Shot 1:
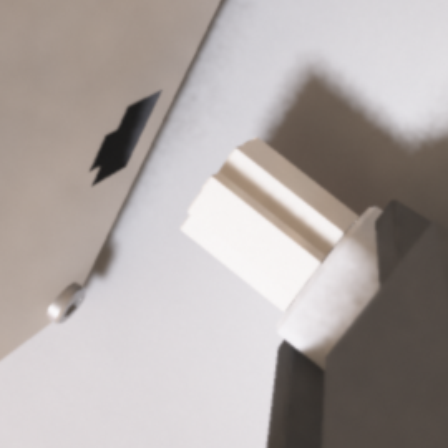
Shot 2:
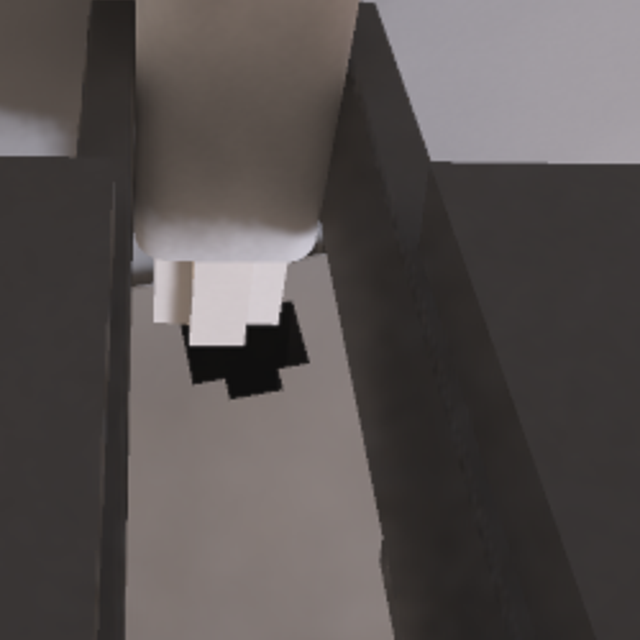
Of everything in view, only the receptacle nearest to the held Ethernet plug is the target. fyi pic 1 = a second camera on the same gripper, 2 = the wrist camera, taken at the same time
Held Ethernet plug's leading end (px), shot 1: (218, 181)
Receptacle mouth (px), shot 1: (126, 138)
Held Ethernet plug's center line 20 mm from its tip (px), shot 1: (359, 293)
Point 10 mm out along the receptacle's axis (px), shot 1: (195, 188)
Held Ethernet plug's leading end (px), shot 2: (214, 293)
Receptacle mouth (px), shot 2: (243, 341)
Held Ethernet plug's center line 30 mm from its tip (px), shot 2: (233, 89)
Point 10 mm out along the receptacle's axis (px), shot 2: (245, 291)
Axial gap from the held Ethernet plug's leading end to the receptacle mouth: 12.2 mm
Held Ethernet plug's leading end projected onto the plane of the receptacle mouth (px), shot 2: (214, 355)
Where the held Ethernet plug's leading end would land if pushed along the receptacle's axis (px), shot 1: (132, 118)

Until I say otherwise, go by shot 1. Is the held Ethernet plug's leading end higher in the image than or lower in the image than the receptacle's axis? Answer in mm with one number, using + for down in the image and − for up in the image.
-2.2

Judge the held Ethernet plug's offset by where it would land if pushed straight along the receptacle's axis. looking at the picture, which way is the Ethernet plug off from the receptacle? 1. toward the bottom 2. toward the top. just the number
2

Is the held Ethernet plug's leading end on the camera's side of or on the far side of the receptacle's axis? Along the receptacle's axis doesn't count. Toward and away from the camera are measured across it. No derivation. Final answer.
Camera's side

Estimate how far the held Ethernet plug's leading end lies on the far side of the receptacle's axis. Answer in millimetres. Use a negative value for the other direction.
-2.6

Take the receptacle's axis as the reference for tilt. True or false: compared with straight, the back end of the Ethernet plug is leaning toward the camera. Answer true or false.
false

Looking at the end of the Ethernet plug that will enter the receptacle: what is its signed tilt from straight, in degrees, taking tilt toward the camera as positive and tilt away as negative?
3°

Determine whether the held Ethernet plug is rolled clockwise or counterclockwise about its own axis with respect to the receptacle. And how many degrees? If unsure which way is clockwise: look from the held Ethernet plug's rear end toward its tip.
Clockwise, 10 deg

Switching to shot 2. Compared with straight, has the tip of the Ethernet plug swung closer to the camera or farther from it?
closer

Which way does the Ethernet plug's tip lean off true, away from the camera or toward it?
Toward
